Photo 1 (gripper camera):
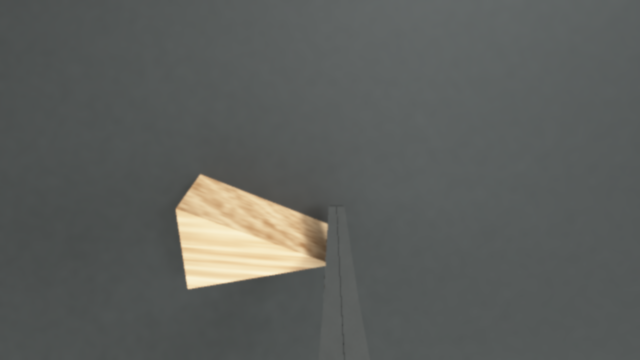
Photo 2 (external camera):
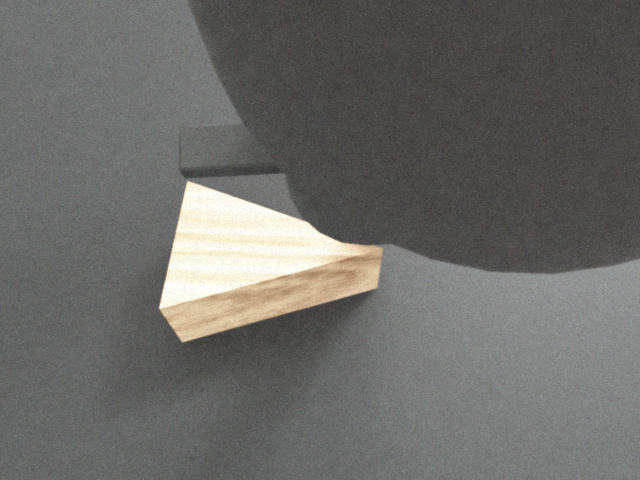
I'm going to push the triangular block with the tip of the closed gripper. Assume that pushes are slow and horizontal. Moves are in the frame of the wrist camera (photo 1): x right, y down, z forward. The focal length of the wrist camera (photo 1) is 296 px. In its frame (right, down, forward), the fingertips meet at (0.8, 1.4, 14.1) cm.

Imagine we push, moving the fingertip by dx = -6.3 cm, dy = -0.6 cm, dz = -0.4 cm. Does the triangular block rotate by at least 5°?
Yes.
